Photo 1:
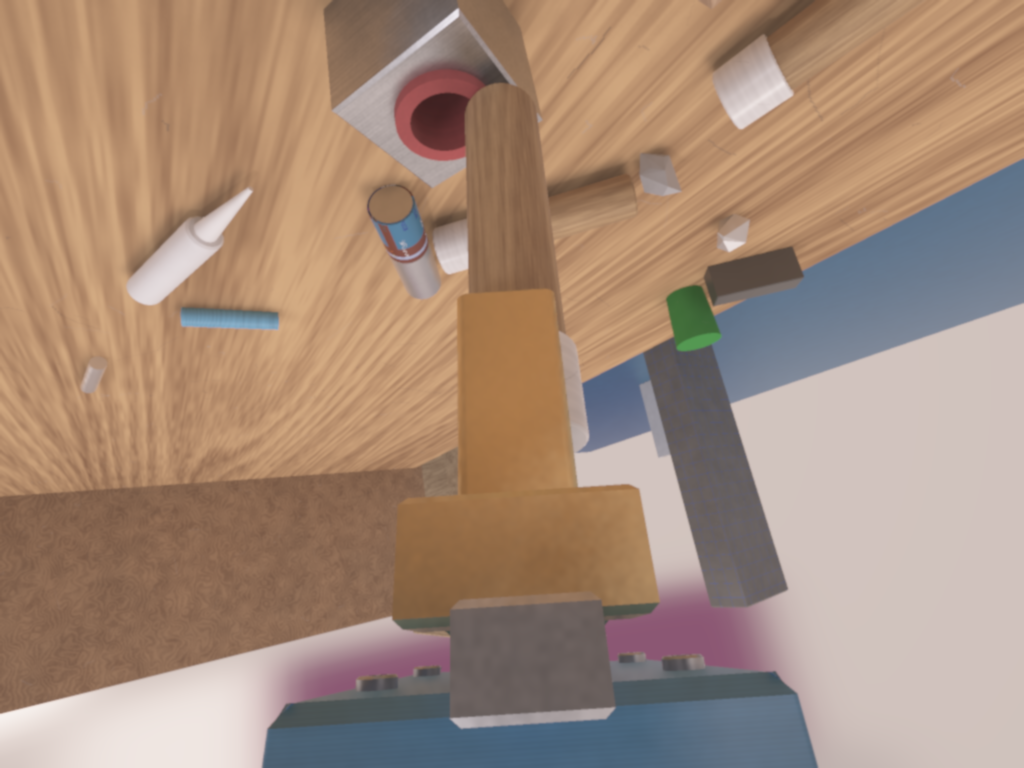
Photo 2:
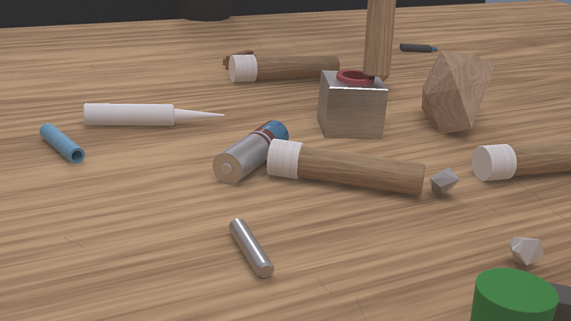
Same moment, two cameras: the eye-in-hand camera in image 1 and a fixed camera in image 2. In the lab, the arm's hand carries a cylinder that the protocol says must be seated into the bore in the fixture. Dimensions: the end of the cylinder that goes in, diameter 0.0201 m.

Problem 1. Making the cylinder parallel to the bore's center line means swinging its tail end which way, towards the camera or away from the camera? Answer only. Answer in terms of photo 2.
towards
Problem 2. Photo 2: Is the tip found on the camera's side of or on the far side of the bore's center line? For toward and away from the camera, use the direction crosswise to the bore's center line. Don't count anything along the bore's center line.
camera's side
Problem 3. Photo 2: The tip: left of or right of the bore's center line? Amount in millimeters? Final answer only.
15 mm right
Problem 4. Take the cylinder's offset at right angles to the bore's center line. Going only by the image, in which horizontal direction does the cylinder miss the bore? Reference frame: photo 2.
Rightward
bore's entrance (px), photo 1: (446, 123)
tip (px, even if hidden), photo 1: (500, 116)
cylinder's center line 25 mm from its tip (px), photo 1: (505, 178)
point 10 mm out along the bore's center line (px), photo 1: (451, 152)
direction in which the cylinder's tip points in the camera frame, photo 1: [-0.06, -0.88, 0.47]
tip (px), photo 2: (376, 75)
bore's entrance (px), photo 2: (355, 75)
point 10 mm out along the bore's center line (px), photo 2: (357, 62)
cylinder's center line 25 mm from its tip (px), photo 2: (378, 41)
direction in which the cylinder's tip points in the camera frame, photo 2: [-0.05, 0.98, 0.18]
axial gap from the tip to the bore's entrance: 2 mm
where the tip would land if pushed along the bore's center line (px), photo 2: (375, 78)
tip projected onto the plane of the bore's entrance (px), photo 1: (499, 111)
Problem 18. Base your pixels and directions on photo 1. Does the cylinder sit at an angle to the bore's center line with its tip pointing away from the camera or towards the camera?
away
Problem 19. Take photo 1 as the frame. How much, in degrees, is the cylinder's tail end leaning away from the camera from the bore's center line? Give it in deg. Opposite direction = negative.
-11
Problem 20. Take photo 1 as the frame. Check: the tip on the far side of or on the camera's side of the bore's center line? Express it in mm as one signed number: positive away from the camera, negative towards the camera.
-1
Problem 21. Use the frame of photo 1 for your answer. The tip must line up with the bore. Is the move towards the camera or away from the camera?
away
